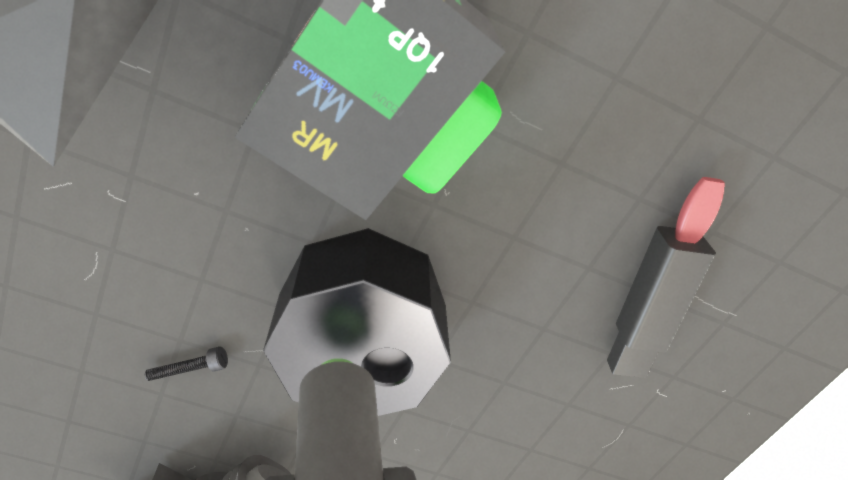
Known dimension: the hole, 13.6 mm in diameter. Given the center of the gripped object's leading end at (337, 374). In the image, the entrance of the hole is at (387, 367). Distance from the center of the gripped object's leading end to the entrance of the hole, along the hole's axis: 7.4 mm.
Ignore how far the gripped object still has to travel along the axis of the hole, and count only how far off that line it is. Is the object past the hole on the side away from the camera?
No
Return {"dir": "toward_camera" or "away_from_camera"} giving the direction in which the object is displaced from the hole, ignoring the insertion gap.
{"dir": "toward_camera"}
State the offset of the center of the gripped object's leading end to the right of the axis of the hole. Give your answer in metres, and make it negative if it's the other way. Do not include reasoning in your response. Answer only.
-0.0136
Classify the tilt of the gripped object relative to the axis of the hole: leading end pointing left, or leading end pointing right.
left
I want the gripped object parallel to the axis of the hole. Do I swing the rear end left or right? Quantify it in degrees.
left, 6°
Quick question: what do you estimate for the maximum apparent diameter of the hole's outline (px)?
48 px
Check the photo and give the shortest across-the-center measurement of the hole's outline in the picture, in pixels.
35 px
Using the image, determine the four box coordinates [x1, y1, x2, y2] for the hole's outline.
[363, 349, 411, 384]
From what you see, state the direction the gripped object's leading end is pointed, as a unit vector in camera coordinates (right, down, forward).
[-0.13, -0.53, 0.84]
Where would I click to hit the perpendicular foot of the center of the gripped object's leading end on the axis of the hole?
(386, 386)
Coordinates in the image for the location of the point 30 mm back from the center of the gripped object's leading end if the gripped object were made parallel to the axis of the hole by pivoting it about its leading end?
(325, 468)
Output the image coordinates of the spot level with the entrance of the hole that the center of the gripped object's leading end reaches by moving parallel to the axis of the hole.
(339, 355)
